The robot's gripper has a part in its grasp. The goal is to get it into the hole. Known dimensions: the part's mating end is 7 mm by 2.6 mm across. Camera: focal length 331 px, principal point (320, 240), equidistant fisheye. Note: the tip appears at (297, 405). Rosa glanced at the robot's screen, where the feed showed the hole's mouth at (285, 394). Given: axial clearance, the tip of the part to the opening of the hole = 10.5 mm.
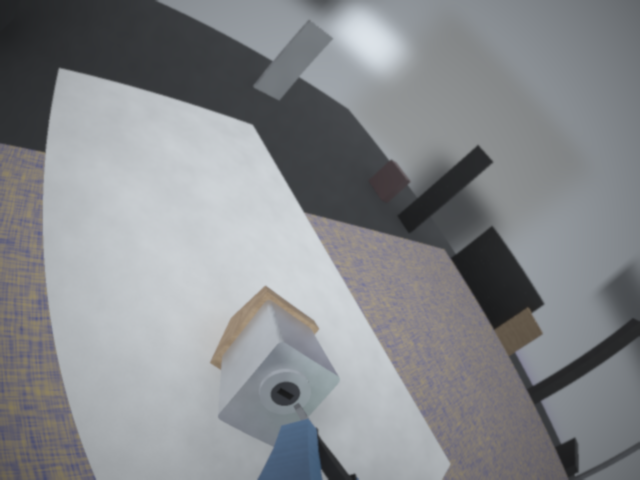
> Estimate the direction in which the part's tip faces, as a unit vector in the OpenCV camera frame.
[-0.31, 0.00, 0.95]
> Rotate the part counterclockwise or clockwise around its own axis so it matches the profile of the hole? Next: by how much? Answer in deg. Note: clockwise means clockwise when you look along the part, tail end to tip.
Counterclockwise, 22.8 degrees
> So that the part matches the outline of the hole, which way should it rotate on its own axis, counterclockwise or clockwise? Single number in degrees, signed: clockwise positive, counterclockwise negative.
-22.8
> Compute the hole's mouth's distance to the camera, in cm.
14.7 cm
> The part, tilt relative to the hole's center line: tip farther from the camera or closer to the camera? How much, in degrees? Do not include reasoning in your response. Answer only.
Farther, 5.2 degrees
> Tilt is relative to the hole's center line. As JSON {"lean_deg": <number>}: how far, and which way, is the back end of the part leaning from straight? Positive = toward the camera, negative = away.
{"lean_deg": 5.2}
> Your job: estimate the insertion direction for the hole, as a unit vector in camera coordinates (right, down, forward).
[-0.23, -0.11, 0.97]
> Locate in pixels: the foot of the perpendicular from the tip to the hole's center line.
(289, 407)
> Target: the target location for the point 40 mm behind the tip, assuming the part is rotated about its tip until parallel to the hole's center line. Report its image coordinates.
(320, 475)
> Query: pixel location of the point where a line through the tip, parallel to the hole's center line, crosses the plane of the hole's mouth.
(293, 392)
